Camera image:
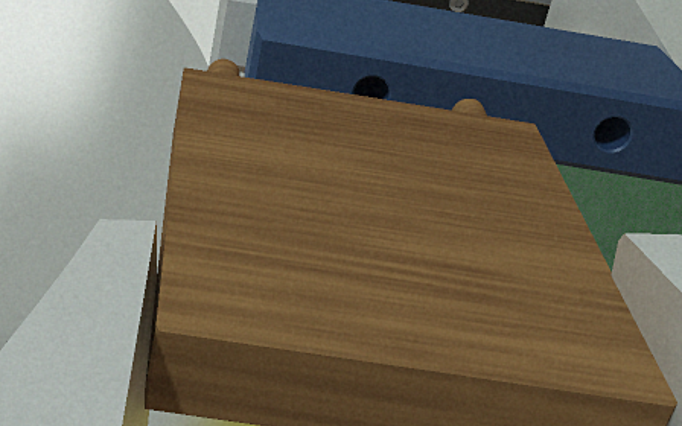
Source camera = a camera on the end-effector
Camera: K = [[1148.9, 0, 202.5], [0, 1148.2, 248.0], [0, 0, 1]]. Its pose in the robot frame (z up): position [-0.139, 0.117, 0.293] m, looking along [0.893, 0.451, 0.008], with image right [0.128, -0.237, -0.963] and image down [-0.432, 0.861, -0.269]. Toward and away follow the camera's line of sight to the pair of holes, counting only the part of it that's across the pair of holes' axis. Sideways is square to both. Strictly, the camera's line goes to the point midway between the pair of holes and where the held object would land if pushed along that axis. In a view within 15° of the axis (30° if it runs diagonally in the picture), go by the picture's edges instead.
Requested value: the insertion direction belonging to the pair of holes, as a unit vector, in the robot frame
[1.00, 0.00, 0.08]
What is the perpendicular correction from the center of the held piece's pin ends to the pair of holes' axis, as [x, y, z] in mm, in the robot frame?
[1.9, -2.1, -25.3]
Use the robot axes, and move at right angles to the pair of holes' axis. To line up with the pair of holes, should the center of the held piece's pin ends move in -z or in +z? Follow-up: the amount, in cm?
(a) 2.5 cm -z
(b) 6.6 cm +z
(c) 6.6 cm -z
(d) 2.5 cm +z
a
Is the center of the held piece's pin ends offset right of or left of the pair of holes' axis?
Left
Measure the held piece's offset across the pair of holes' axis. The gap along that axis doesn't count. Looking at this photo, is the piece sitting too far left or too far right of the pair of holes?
It's sitting too far left.
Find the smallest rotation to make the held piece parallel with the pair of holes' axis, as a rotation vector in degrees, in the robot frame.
[0, 3, 4]
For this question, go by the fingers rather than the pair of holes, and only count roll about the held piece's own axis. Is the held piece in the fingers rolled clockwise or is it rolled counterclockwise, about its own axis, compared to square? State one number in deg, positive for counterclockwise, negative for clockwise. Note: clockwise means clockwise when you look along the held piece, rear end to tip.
-8
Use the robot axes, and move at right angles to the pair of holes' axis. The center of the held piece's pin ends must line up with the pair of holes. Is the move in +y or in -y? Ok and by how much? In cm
0.2 cm -y
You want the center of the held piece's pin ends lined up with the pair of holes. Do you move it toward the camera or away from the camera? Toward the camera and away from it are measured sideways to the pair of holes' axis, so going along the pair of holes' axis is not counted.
Away
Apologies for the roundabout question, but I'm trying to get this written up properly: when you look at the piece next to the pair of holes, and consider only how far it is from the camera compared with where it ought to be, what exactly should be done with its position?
Move it farther from the camera
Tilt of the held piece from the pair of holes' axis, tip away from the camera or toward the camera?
Toward
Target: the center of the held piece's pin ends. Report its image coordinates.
(345, 92)
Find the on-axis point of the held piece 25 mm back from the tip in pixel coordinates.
(359, 160)
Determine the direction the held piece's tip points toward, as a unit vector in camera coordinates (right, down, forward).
[0.03, -0.52, 0.85]
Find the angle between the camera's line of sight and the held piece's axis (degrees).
24
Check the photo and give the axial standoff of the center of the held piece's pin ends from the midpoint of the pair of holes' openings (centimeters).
0.2
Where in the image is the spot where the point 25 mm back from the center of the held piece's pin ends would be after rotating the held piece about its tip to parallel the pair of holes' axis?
(355, 148)
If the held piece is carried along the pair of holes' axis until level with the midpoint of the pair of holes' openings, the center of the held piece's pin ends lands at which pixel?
(345, 89)
